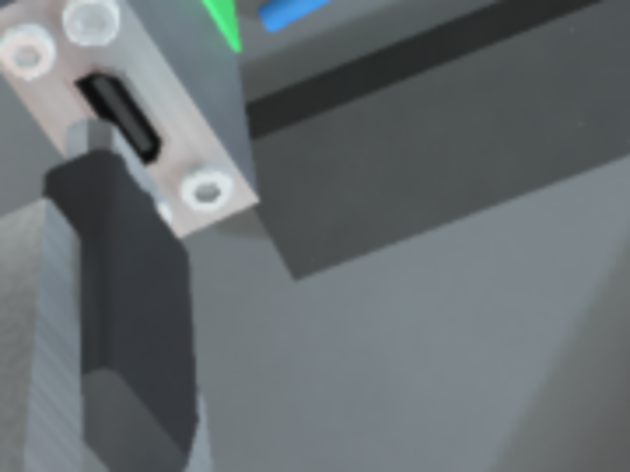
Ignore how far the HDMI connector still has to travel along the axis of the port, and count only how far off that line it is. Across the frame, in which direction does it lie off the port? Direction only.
left

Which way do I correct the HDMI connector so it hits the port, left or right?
right

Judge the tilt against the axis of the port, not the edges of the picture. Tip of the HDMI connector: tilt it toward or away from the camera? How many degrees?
Away, 2.3°

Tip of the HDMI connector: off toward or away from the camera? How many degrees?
Toward, 2.3°

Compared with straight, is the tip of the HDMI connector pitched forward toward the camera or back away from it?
The tip is pitched forward toward the camera.
